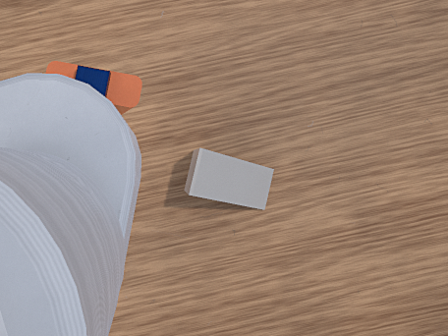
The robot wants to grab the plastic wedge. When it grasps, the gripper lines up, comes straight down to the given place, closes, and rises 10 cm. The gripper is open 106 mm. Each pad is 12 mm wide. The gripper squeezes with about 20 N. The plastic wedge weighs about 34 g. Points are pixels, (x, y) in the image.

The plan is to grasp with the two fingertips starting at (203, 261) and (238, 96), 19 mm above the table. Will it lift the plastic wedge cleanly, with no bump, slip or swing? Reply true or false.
true
